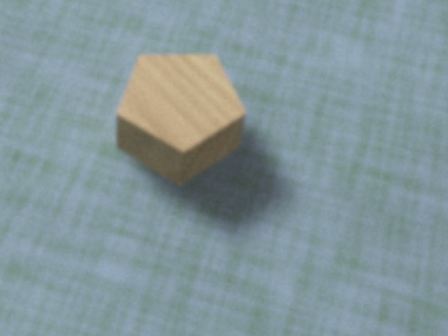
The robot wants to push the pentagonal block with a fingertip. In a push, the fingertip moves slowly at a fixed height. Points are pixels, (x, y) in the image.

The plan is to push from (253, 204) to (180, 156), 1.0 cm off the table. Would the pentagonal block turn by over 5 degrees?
Yes
